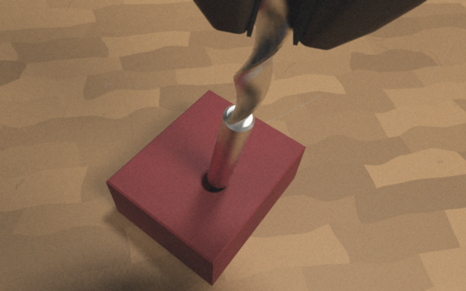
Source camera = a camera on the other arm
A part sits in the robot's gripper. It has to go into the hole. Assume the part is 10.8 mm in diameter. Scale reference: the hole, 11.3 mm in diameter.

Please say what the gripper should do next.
Tilt the part's top 6° left and 8° away from the camera, pivoting on its lower end. Shift the part 2.2 mm left. Then guide it straight in.
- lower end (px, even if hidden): [218, 177]
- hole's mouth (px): [213, 180]
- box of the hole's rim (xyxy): [201, 169, 226, 191]
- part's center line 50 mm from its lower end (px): [238, 120]
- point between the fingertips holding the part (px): [272, 17]
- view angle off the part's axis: 24°
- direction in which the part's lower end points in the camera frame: [-0.16, 0.46, 0.87]
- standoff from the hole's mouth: 1.8 mm
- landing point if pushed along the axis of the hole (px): [218, 179]
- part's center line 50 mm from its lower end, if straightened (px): [222, 102]
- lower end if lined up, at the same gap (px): [213, 178]
